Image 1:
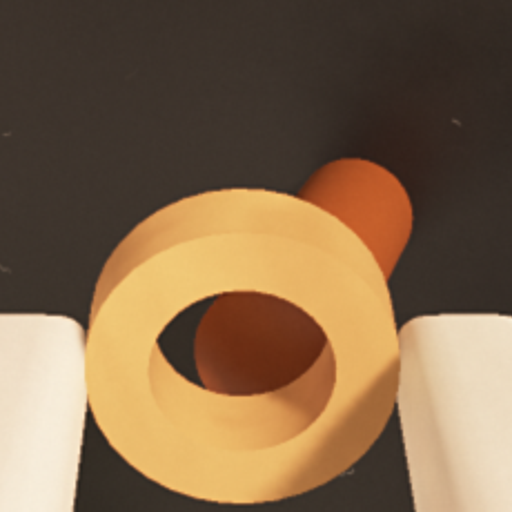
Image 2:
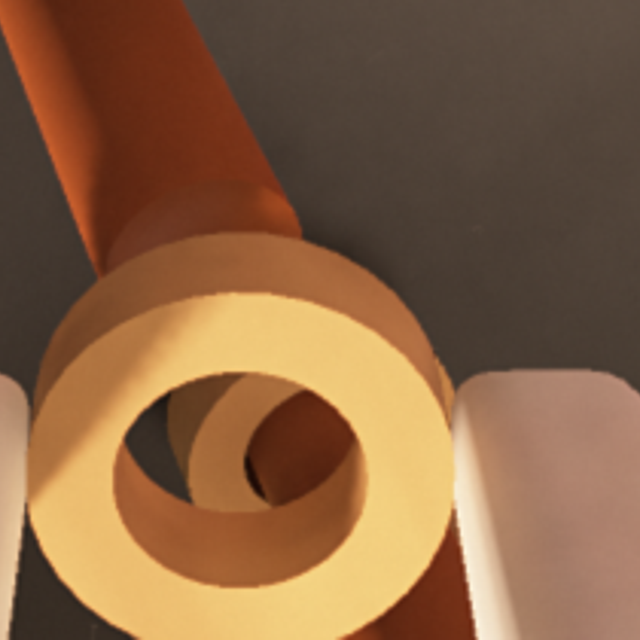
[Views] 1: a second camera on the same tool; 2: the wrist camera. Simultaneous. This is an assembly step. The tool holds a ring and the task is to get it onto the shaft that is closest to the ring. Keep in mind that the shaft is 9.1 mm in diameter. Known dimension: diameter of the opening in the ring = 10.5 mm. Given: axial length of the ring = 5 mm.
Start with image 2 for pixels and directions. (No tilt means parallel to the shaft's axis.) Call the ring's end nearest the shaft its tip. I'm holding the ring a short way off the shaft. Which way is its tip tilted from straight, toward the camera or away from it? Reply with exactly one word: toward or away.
away

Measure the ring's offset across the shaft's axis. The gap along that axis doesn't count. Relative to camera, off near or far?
Far

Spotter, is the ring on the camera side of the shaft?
No

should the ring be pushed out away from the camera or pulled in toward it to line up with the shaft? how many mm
pulled in toward the camera, 4 mm

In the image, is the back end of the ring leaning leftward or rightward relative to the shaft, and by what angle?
Leftward, 12.2°

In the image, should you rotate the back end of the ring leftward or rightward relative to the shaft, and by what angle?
Rightward, 12.2°

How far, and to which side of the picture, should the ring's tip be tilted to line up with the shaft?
12.2° to the left
